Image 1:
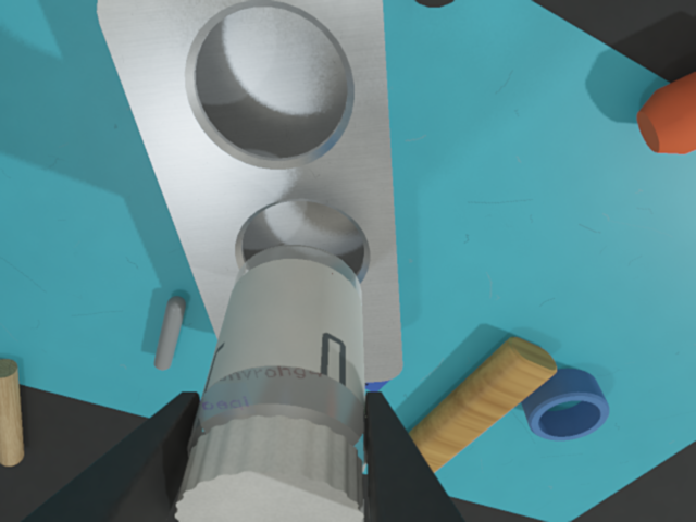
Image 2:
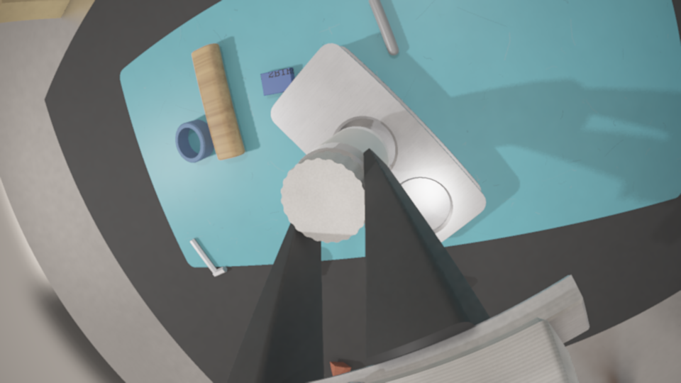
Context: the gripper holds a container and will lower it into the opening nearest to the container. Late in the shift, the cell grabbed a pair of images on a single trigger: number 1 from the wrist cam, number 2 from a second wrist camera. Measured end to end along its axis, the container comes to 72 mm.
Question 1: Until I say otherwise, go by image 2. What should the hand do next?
It's lined up and straight, so guide it straight in.
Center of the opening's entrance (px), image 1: (302,257)
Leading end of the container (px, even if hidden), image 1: (298,292)
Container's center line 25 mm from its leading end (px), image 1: (291,350)
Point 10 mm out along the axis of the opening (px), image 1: (300,275)
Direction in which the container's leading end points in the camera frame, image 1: [0.00, -0.60, 0.80]
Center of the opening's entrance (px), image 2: (363,150)
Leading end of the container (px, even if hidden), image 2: (358,157)
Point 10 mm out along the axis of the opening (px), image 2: (360,153)
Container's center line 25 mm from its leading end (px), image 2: (349,169)
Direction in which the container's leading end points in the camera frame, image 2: [0.26, -0.36, 0.90]
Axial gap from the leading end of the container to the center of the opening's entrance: 19.2 mm
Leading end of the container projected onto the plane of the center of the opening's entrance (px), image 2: (363,150)
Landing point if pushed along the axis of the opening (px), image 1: (302,256)
